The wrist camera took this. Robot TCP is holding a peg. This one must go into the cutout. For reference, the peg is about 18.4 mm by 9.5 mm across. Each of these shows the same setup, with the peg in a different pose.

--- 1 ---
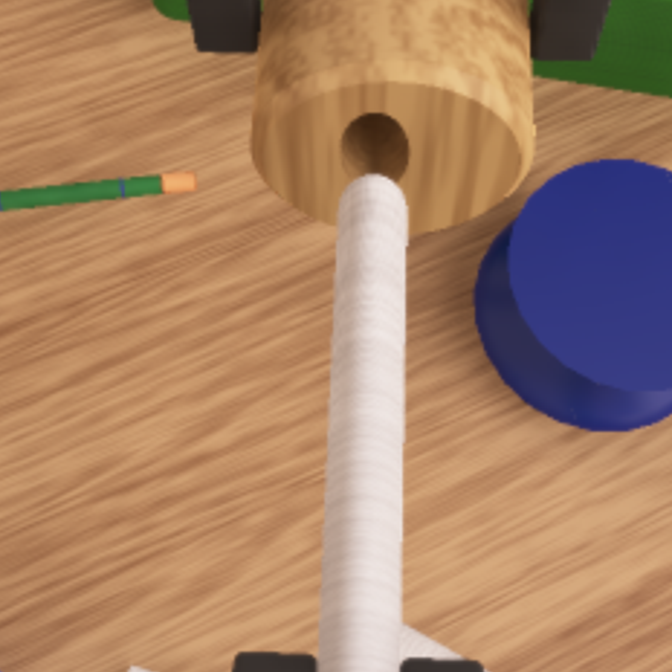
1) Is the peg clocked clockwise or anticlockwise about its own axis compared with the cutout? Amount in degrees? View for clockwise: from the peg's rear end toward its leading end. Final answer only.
0°

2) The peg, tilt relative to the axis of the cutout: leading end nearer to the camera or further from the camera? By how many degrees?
0°

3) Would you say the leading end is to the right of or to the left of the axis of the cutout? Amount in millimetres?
0.0 mm

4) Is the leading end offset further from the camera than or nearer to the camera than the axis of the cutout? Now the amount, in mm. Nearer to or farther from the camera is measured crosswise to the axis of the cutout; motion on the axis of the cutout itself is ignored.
0.0 mm
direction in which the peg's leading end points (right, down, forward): [0.04, -0.89, 0.45]

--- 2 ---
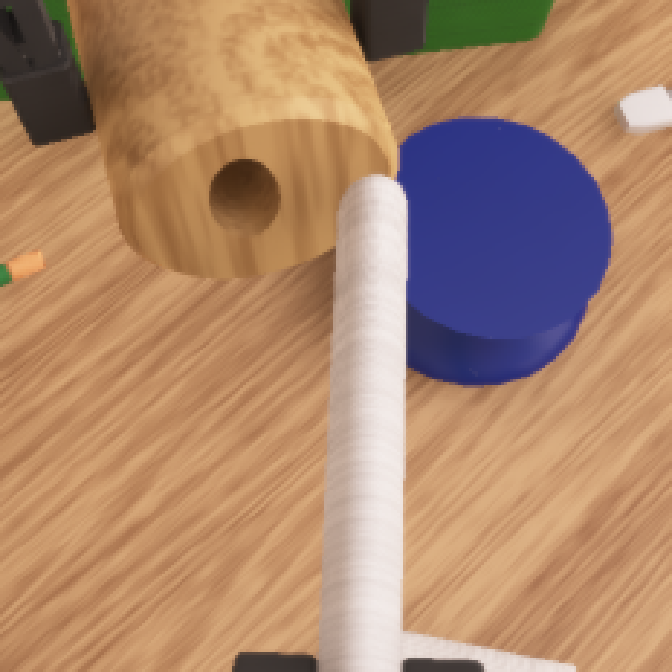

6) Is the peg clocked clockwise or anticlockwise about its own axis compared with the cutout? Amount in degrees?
clockwise, 6°

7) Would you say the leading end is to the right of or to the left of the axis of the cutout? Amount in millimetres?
right, 16.1 mm

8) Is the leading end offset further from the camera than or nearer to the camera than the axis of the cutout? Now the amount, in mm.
further, 2.6 mm
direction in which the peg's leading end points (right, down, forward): [0.04, -0.89, 0.45]

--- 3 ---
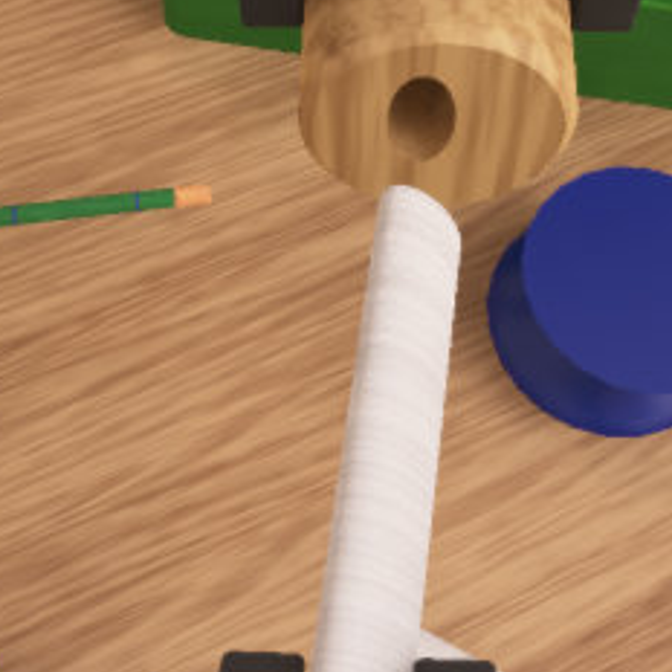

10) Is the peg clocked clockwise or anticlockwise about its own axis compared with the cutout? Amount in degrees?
anticlockwise, 26°

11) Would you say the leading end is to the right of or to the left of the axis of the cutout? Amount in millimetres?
left, 0.2 mm

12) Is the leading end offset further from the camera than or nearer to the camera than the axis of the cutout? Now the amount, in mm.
further, 1.9 mm
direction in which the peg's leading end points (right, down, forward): [0.14, -0.87, 0.47]

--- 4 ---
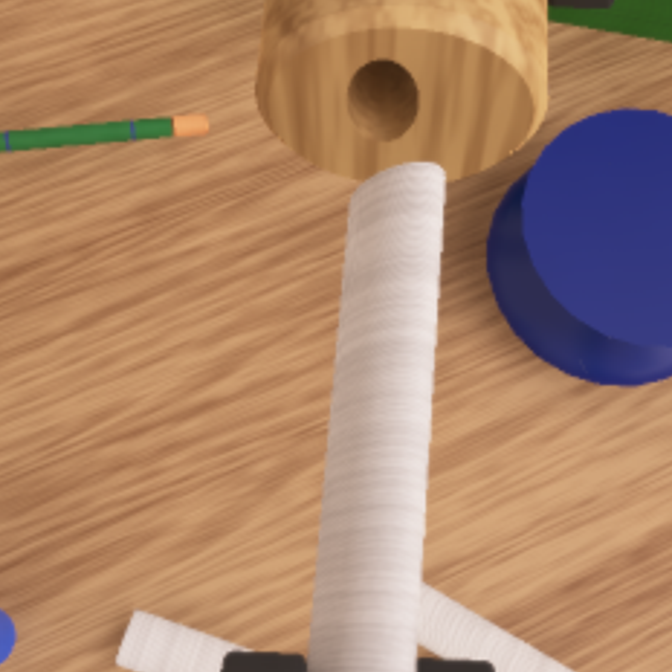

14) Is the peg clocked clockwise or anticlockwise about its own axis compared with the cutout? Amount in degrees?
clockwise, 31°

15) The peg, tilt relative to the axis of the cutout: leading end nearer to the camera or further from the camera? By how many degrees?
nearer, 3°

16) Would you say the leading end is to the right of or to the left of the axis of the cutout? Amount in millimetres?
right, 2.4 mm

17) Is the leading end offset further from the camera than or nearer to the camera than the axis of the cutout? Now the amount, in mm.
further, 0.1 mm
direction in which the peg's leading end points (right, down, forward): [0.09, -0.93, 0.35]

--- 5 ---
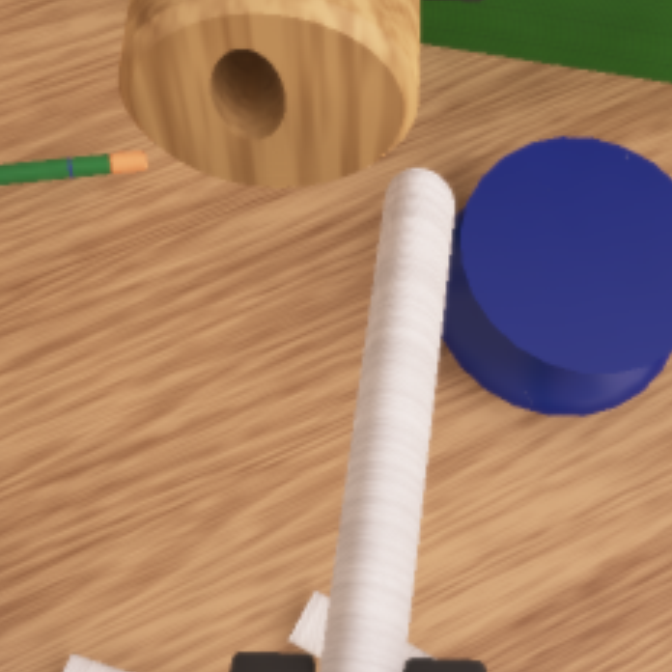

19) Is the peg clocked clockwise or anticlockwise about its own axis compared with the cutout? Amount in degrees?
anticlockwise, 3°

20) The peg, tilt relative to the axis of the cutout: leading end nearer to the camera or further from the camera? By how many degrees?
nearer, 3°

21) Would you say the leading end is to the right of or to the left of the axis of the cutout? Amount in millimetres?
right, 23.7 mm

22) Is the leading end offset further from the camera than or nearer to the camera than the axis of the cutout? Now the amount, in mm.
further, 7.4 mm
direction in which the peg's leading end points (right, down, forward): [0.14, -0.91, 0.40]

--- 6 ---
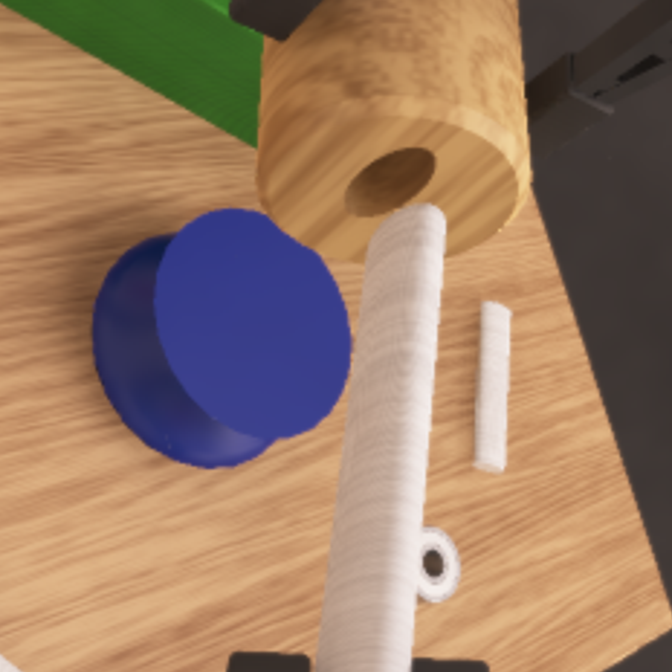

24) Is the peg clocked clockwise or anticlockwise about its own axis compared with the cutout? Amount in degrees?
anticlockwise, 12°

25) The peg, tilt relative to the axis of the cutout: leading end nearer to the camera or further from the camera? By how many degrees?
further, 4°

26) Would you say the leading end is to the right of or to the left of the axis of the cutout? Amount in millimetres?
right, 2.3 mm

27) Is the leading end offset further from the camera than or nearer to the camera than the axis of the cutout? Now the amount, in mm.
further, 1.7 mm
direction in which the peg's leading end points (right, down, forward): [0.11, -0.84, 0.53]

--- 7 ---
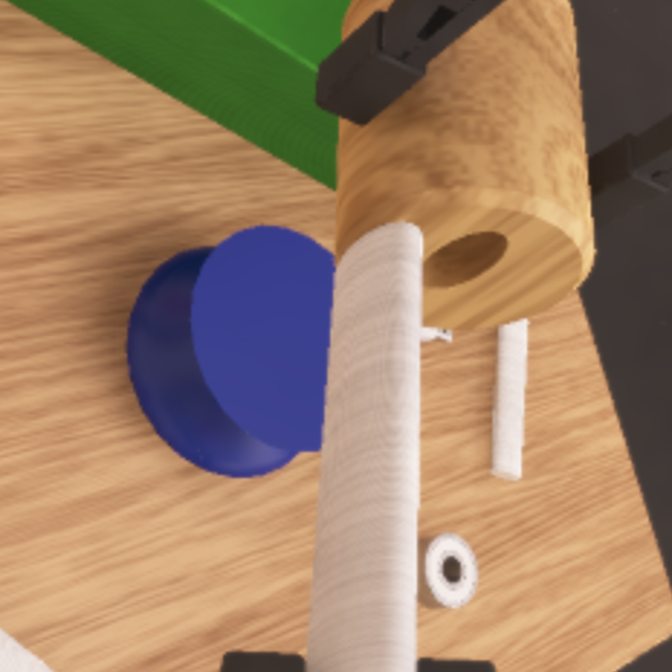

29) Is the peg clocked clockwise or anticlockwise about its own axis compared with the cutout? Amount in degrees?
anticlockwise, 2°

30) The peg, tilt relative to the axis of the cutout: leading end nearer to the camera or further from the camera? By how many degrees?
further, 9°

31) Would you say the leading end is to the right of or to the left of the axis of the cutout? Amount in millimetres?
left, 12.5 mm

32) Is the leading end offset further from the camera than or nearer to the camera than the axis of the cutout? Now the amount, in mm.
nearer, 9.8 mm
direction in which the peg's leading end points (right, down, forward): [0.06, -0.80, 0.60]

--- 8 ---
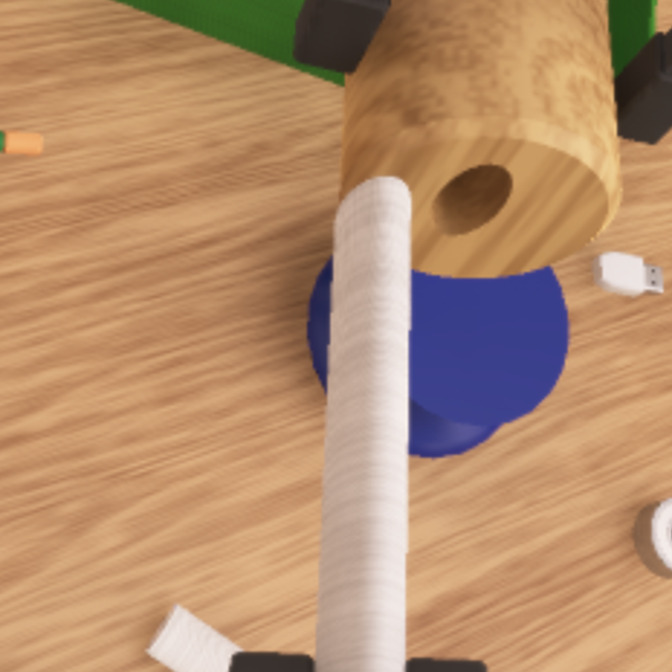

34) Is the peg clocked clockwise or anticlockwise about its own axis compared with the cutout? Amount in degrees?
anticlockwise, 3°

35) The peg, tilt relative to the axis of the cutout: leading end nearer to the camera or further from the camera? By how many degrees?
0°

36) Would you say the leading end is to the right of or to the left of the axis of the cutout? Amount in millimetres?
left, 13.6 mm

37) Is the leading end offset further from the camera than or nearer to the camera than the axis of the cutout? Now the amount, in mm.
nearer, 5.2 mm
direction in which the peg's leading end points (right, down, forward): [0.04, -0.89, 0.45]
